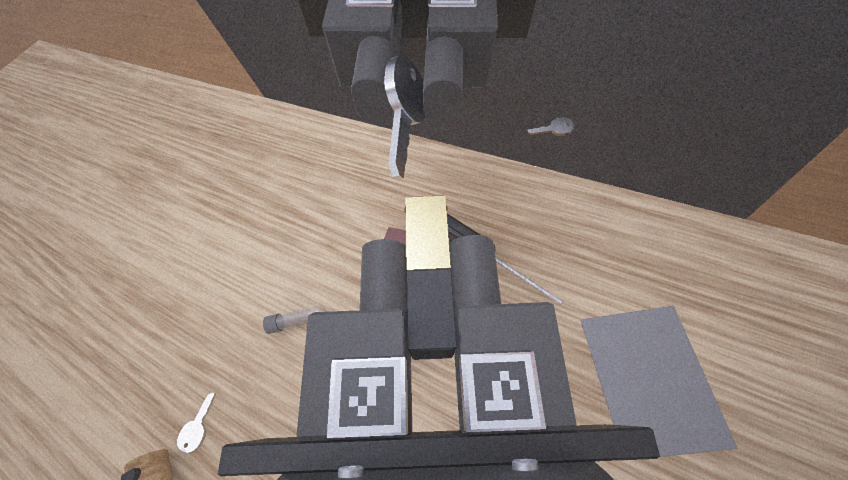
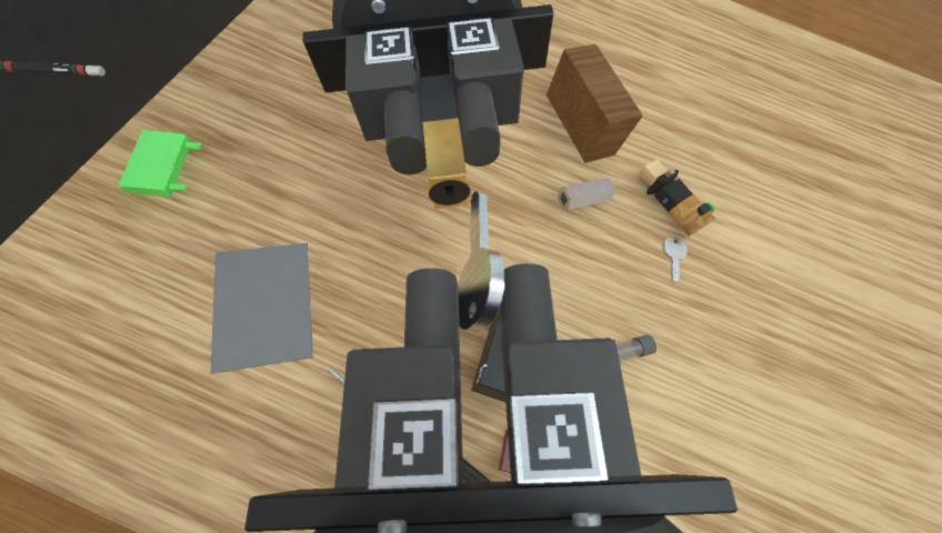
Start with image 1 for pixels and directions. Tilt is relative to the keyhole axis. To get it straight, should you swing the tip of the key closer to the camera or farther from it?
closer
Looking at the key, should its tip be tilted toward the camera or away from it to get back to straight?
toward
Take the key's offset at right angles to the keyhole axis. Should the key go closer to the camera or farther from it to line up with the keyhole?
Farther
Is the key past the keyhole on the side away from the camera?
No
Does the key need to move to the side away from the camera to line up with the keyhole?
Yes
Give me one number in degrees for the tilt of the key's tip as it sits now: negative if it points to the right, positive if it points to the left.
+6°
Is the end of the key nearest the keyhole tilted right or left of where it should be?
left
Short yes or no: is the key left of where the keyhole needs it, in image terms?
Yes
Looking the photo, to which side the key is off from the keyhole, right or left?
Left
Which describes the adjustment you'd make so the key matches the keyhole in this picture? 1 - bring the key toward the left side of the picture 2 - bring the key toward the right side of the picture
2
